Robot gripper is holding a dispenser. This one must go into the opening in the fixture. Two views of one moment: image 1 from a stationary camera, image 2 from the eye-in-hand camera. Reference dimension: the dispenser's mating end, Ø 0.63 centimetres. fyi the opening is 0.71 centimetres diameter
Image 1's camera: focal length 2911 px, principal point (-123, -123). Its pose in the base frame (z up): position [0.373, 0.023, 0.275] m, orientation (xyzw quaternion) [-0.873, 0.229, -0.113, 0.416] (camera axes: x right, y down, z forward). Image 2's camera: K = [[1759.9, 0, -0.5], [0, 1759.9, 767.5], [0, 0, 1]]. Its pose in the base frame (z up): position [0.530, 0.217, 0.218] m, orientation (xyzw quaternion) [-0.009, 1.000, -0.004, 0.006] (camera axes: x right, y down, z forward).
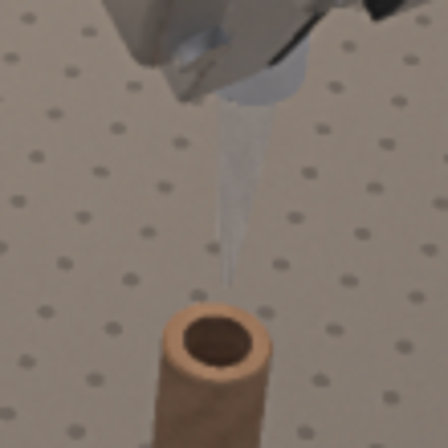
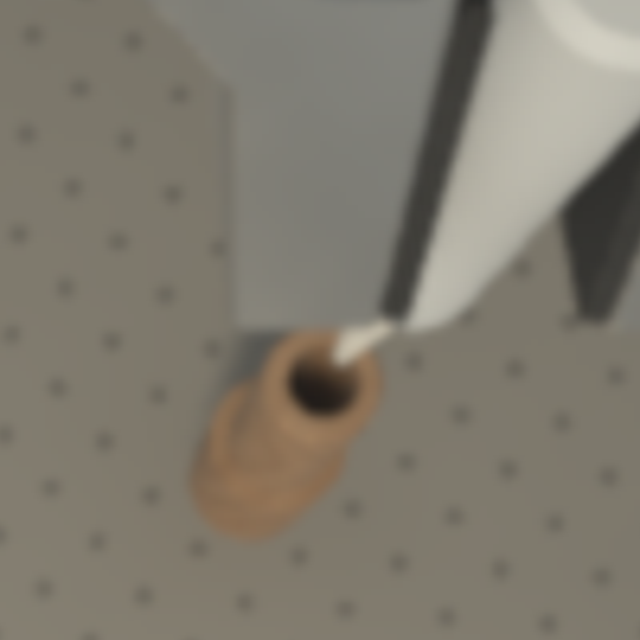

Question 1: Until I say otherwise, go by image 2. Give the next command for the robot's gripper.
It's lined up and straight, so guide it straight in.
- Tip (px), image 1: (225, 283)
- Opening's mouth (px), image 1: (217, 341)
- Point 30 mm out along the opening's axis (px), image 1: (242, 126)
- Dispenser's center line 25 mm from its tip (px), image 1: (247, 99)
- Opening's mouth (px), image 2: (324, 382)
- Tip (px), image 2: (341, 356)
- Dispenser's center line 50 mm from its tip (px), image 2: (491, 155)
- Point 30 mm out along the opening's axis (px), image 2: (391, 292)
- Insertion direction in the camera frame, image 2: [0.01, 0.01, 1.00]
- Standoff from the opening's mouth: 9 mm
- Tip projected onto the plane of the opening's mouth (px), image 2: (324, 379)
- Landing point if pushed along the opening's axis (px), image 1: (218, 342)
